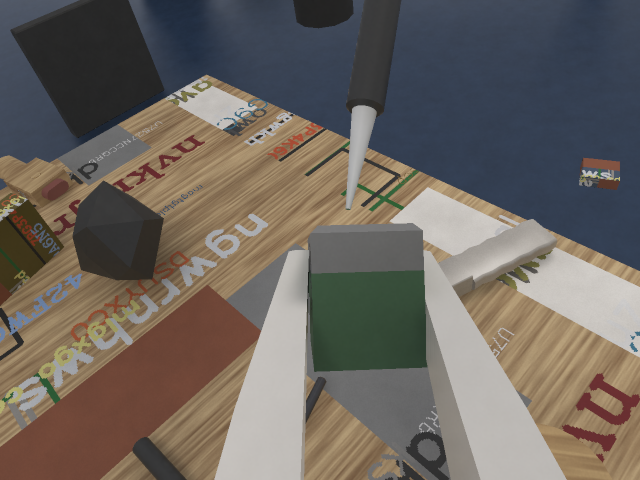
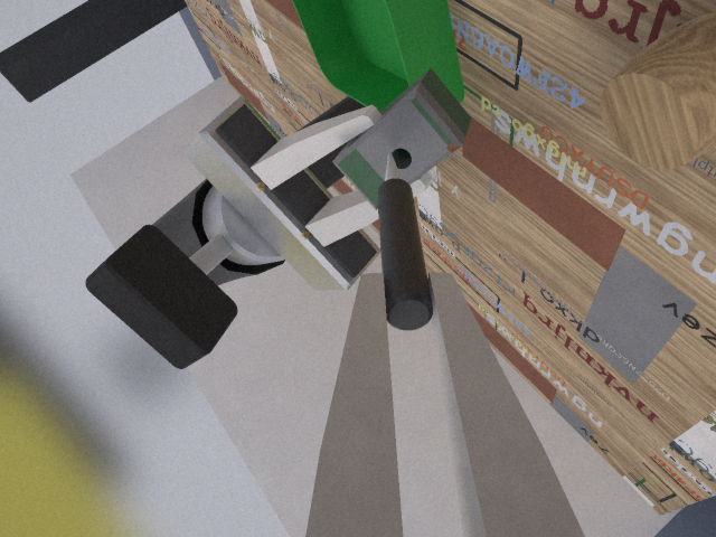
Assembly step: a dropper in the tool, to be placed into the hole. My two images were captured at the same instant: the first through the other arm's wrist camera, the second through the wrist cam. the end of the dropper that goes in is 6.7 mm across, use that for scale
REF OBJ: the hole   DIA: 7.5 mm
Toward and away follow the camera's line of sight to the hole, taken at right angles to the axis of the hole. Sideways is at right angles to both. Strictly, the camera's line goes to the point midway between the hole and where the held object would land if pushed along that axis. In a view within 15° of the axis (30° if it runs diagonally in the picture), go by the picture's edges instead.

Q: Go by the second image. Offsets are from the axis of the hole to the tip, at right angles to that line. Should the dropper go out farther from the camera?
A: Yes

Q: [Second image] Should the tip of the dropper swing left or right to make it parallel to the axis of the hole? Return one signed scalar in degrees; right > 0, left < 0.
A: 14.5

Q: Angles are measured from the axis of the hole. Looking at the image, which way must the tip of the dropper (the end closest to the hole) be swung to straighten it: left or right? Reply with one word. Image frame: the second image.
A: right
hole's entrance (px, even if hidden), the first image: (364, 228)
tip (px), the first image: (348, 209)
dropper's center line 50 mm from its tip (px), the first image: (376, 37)
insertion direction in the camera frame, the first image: [0.03, 1.00, -0.03]
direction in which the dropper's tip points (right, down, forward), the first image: [-0.17, 0.96, -0.21]
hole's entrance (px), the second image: (400, 158)
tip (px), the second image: (390, 155)
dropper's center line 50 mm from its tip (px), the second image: (399, 232)
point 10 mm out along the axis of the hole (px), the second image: (394, 170)
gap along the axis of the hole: 5 mm
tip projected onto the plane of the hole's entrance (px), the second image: (393, 149)
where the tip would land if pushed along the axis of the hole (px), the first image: (348, 229)

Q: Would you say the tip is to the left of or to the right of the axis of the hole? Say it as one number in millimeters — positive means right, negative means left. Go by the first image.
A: -4

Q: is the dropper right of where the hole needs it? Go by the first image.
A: no

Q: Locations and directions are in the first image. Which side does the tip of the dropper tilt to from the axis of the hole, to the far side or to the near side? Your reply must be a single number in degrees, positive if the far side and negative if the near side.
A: -11.3

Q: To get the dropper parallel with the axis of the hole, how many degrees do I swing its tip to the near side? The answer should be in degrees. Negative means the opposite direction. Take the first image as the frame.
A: -11.3
